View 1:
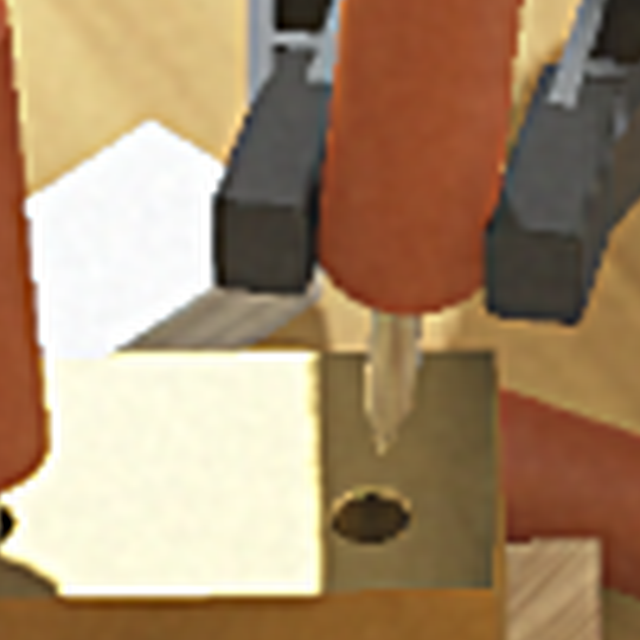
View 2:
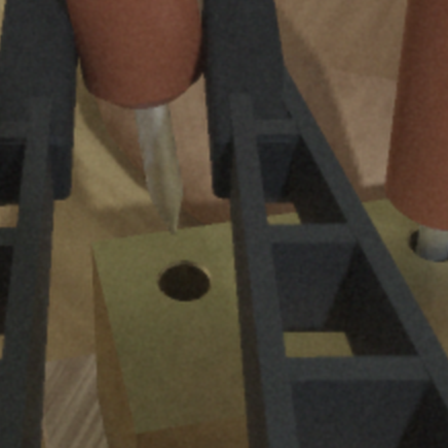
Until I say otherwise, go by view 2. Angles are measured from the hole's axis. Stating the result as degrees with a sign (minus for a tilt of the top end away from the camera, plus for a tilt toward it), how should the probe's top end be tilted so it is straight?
+4°
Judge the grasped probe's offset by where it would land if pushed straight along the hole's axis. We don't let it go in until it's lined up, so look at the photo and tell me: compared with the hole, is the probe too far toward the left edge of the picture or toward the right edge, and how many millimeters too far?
Toward the left edge, 1.3 mm
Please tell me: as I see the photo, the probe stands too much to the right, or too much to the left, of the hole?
Too much to the left
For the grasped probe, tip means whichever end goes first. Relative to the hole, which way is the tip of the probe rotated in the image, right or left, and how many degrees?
Right, 8 degrees
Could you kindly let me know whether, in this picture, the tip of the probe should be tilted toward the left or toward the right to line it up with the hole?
The tip should be tilted toward the left.
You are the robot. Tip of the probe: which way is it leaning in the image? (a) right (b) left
a
